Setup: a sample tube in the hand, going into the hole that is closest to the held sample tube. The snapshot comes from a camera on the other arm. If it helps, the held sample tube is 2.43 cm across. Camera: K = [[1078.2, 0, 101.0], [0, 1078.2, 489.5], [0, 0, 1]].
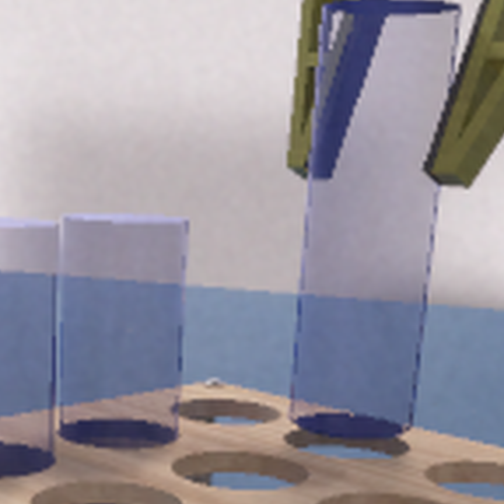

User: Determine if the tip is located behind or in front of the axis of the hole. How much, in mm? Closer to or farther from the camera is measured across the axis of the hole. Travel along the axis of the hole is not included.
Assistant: Can't tell exactly from this view: probably between 5 mm in front and 8 mm behind. I'd look again from closer, or from another side.
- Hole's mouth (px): (346,442)
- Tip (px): (349,425)
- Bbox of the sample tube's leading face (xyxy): [294, 412, 405, 439]
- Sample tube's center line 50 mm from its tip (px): (375,166)
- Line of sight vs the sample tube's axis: 77 degrees
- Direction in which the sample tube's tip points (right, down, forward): [-0.03, 0.95, 0.30]
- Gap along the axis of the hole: 3 mm
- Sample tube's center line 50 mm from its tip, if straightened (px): (375,166)
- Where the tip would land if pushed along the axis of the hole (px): (347,441)
